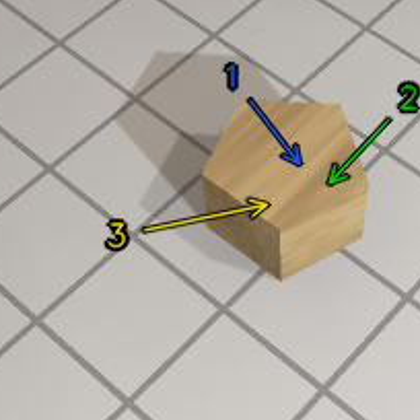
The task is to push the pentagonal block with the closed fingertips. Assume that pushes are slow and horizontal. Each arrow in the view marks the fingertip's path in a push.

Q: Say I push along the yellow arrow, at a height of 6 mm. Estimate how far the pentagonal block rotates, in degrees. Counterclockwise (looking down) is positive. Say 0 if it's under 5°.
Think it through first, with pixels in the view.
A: The push goes from (144, 230) to (266, 204).
In the view, it goes mostly right.
The center of mass is at (286, 185). Projected to the push's height, it's at (286, 201).
The push's line passes through the center of mass.
Pushing right, through the center of mass, slides it with almost no turn.
Answer: 0
